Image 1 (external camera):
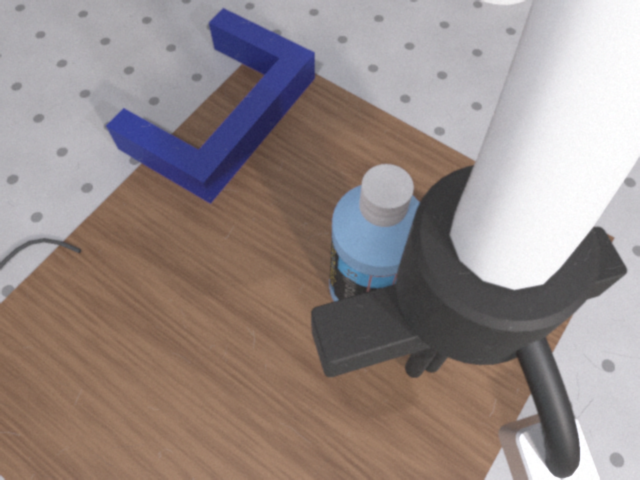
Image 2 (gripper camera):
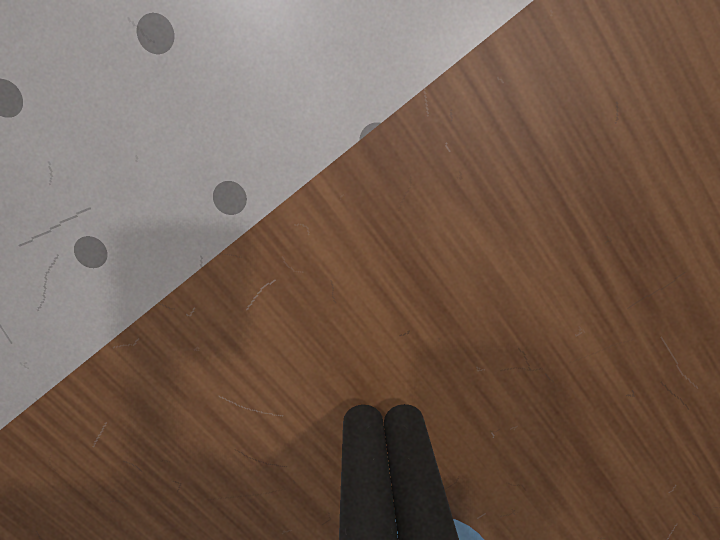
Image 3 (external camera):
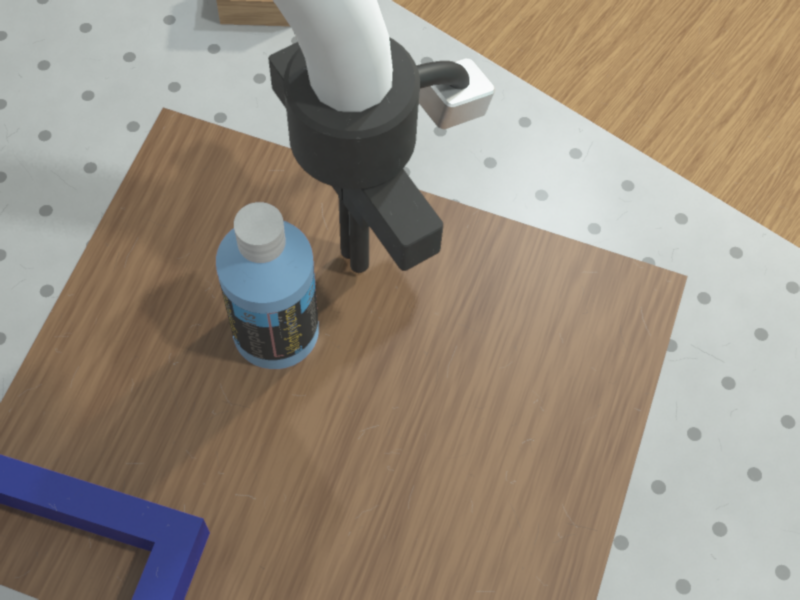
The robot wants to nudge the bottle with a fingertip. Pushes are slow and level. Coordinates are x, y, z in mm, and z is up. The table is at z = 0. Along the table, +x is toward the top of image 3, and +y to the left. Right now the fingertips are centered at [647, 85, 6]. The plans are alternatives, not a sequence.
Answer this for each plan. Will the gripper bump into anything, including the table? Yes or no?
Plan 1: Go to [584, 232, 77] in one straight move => Yes
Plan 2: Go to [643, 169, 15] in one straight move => Yes
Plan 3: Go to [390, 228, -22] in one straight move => Yes
